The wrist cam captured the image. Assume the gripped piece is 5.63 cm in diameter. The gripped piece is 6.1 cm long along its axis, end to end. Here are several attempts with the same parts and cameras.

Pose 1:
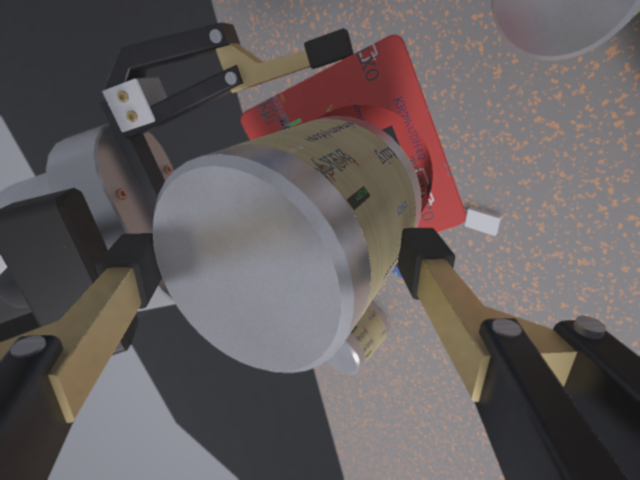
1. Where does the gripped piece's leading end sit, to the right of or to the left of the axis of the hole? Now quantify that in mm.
Left, 3.2 mm

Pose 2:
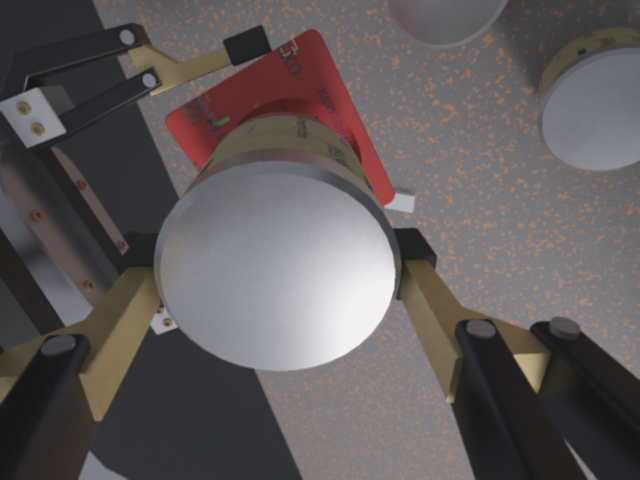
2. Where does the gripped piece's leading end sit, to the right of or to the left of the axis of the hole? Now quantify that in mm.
Left, 2.8 mm
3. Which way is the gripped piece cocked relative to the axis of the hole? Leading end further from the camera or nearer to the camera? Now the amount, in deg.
Nearer, 1°

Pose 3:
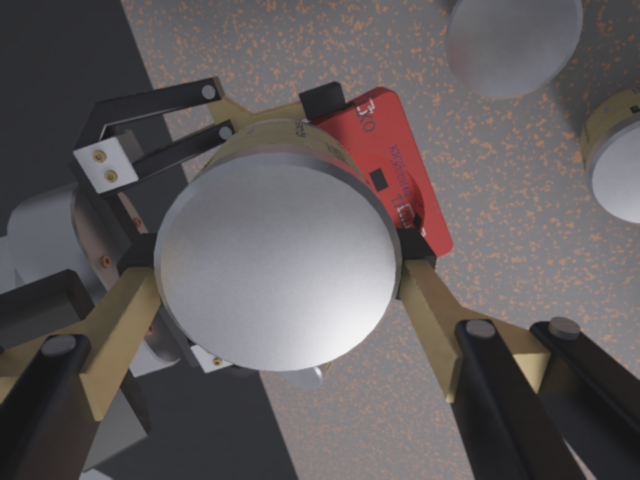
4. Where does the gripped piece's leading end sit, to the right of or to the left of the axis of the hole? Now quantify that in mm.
Left, 26.0 mm
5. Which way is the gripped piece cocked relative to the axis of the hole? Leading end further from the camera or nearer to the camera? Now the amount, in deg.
Further, 2°

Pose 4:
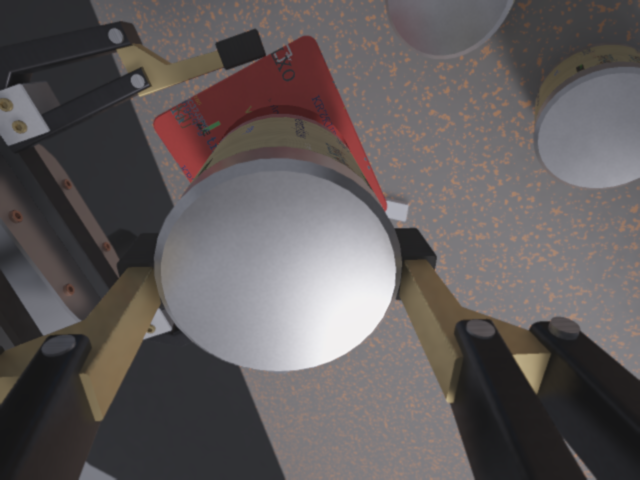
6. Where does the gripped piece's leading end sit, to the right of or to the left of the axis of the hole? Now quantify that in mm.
0.0 mm
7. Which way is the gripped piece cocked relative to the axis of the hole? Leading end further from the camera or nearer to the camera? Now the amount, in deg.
0°

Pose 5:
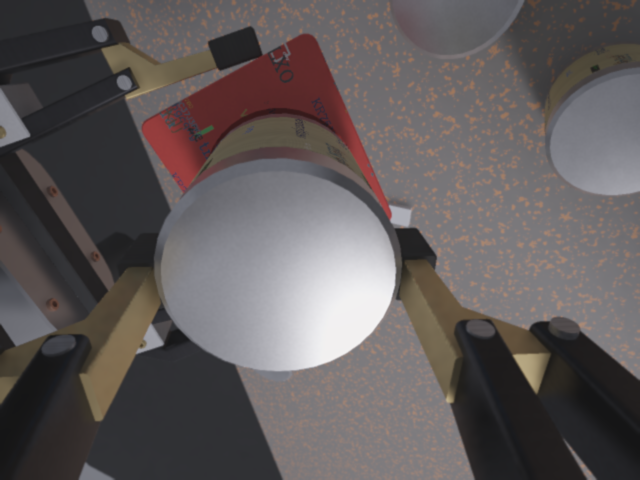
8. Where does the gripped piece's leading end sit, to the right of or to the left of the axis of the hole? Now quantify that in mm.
Right, 0.7 mm
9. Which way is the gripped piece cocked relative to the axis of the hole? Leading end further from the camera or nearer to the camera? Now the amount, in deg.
0°

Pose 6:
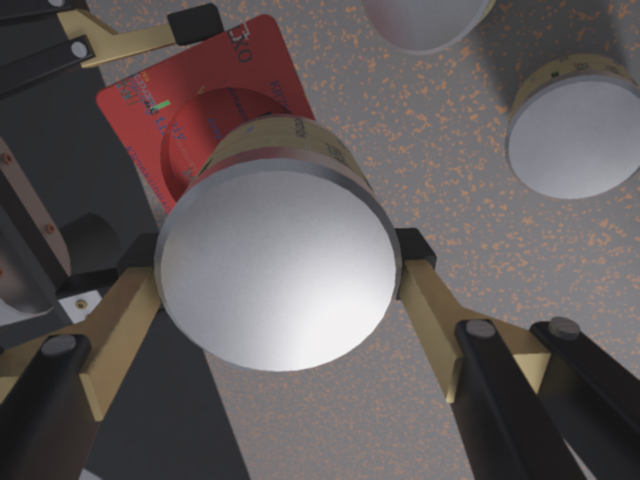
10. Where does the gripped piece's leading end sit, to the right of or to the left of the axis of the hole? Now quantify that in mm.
Right, 18.0 mm
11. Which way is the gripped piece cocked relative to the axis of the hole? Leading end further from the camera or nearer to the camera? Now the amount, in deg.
0°

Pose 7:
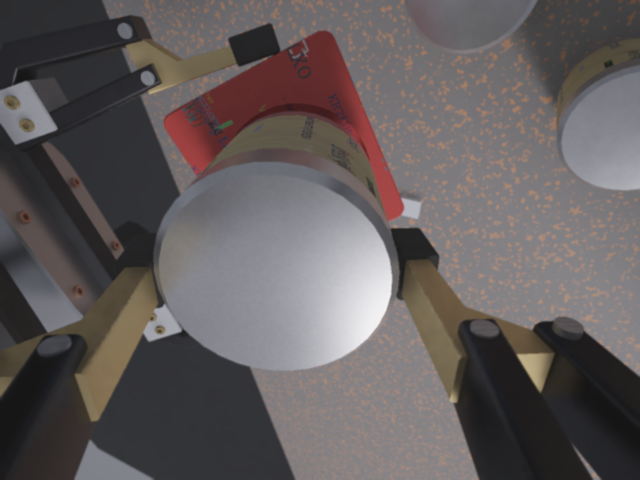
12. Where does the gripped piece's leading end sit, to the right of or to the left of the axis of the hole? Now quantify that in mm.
Left, 0.6 mm

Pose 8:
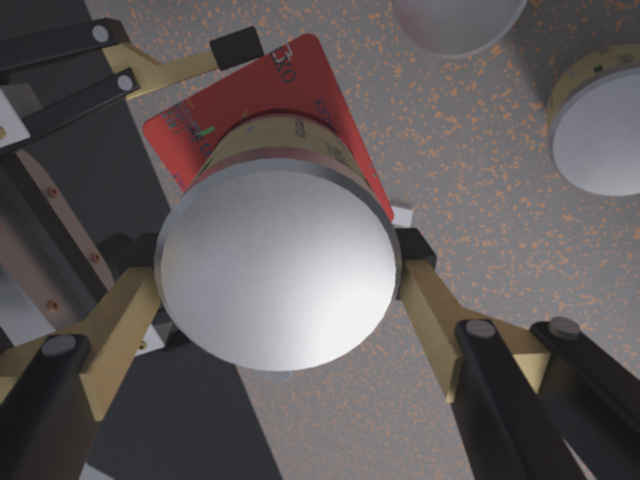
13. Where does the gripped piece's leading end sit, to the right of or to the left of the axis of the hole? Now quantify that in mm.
0.0 mm
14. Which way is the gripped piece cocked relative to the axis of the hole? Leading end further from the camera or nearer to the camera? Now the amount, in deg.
0°
